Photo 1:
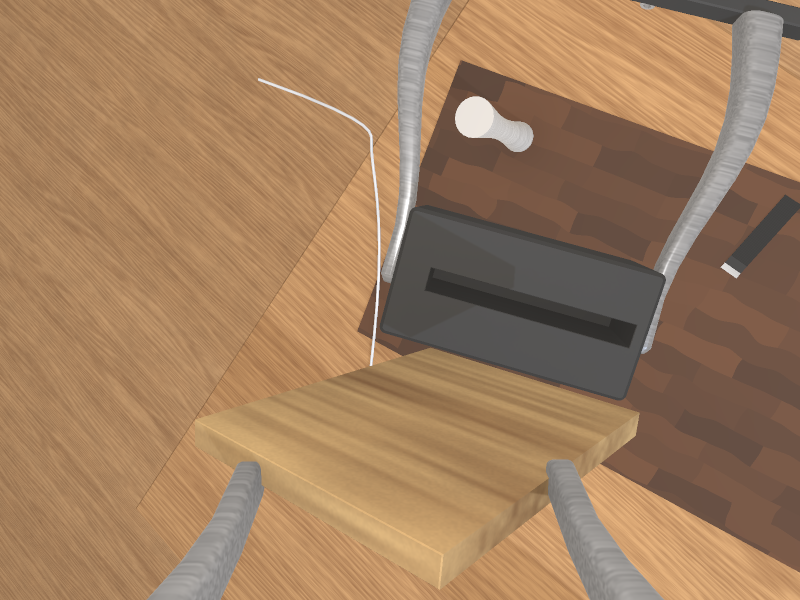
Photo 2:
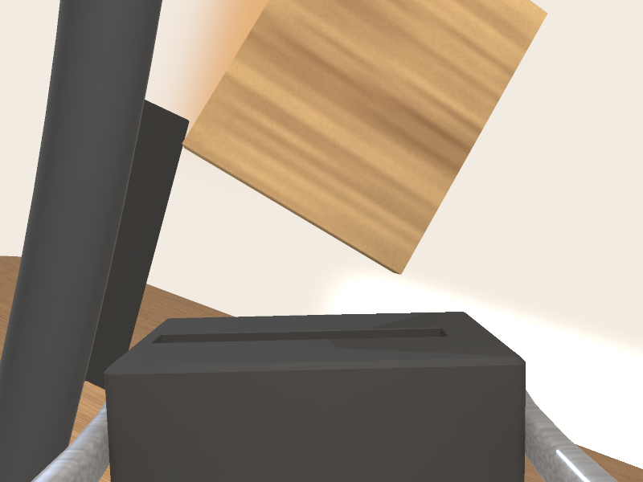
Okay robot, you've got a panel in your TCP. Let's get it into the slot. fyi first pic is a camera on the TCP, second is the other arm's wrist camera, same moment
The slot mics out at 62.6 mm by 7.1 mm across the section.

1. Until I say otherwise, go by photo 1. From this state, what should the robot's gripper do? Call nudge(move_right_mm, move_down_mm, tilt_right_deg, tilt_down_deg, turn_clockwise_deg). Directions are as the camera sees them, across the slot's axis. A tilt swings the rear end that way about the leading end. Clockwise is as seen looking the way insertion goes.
nudge(2.9, -16.8, 32, 0, 9)
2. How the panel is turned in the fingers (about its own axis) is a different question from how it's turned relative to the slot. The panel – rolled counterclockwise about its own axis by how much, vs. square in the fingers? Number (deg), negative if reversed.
-7
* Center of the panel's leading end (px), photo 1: (522, 386)
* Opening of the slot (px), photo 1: (529, 307)
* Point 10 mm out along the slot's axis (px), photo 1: (531, 313)
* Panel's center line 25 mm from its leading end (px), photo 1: (470, 411)
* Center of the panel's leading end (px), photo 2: (294, 212)
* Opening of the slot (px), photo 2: (300, 335)
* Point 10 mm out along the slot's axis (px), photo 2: (299, 289)
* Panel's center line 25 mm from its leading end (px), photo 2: (344, 126)
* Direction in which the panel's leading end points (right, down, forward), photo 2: [-0.50, 0.86, -0.07]
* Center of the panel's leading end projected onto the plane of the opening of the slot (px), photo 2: (296, 317)
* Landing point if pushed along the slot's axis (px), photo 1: (517, 362)
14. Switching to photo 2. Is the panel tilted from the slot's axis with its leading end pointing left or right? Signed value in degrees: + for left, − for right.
+32
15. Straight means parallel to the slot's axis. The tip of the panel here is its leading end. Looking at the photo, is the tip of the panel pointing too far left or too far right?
It's pointing too far left.
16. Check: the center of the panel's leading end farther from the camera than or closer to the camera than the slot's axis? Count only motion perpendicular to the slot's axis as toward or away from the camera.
Farther
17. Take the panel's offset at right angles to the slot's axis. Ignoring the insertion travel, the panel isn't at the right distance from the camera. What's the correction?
Bring it closer to the camera.
